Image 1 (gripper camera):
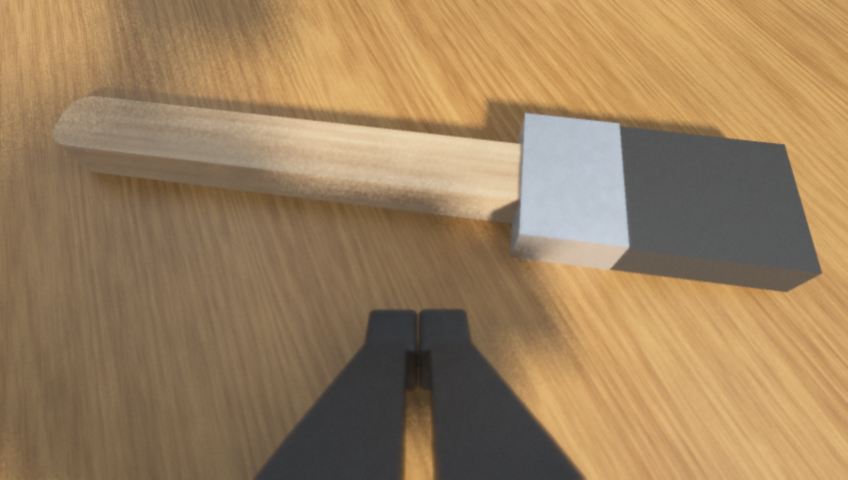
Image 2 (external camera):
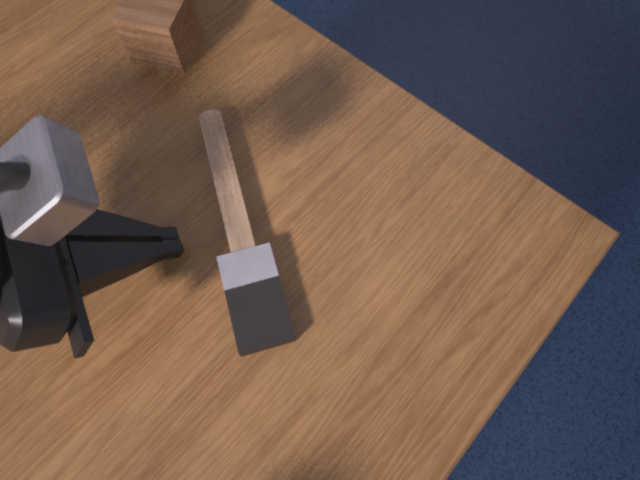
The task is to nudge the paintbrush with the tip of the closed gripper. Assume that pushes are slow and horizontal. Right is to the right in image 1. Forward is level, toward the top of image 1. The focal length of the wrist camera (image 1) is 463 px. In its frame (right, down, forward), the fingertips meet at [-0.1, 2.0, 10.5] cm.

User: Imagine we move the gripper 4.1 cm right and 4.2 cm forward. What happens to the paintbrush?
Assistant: It slides, and turns counterclockwise by about 15° (seen from above).

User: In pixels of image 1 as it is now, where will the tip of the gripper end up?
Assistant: [572, 176]
